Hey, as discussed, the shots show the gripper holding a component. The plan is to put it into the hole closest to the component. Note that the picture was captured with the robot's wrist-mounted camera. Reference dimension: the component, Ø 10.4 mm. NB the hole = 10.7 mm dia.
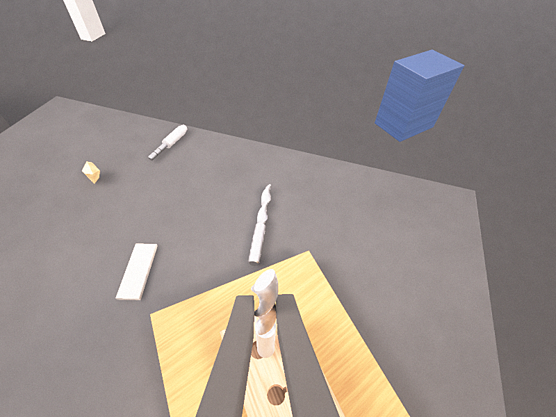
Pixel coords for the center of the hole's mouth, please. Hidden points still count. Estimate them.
(258, 349)
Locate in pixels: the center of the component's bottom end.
(265, 349)
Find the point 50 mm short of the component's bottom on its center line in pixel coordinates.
(265, 321)
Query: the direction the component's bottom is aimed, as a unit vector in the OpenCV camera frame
[-0.03, 0.63, 0.78]
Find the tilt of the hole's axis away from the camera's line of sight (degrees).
14°
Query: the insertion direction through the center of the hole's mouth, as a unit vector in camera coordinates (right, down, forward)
[-0.03, 0.63, 0.77]
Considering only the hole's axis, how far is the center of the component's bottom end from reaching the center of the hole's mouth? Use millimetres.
Can't tell exactly when looking along the axis: roughly 0 to 14 mm. A side view would settle it.
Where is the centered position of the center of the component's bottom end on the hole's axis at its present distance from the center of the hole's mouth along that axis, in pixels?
(258, 349)
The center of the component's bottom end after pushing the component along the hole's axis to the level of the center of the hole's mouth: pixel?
(265, 349)
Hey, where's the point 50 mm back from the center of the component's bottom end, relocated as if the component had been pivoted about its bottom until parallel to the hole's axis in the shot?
(265, 320)
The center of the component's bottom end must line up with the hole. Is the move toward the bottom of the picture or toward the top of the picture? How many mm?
Down, 0.3 mm
